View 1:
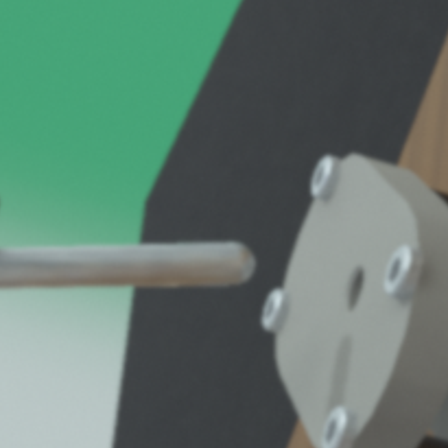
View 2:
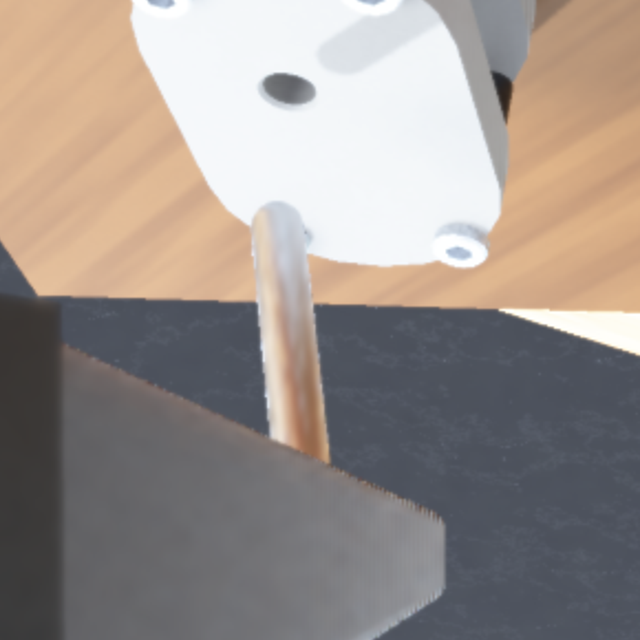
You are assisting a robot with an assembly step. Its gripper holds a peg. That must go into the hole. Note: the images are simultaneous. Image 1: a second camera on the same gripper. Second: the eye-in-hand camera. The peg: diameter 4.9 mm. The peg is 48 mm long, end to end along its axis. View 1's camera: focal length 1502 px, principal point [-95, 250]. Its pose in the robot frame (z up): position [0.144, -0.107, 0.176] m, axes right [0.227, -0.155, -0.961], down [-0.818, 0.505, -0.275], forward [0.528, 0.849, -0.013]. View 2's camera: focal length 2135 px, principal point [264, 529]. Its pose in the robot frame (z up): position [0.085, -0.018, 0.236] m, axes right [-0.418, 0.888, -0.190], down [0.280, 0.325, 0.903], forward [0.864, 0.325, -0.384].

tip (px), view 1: [253, 263]
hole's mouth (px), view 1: [353, 289]
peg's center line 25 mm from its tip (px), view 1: [40, 267]
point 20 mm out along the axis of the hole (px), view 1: [188, 242]
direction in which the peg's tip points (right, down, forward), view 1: [1.00, -0.02, -0.02]
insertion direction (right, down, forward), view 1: [0.96, 0.27, 0.01]
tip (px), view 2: [275, 207]
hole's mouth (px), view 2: [288, 92]
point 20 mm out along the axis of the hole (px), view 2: [247, 276]
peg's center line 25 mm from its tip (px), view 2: [298, 433]
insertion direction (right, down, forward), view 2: [0.19, -0.90, 0.38]
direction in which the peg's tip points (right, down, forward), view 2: [-0.08, -0.86, 0.51]
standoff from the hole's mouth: 11.7 mm
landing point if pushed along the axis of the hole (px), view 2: [298, 101]
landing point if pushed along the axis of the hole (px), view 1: [348, 290]

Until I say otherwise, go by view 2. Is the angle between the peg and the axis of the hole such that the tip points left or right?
left

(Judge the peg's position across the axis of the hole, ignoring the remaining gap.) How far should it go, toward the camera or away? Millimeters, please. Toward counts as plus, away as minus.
+1.1 mm

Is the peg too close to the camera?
No.

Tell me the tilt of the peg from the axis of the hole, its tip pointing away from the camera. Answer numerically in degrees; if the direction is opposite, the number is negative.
10

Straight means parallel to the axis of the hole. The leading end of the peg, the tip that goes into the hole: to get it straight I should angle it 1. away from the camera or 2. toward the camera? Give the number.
2
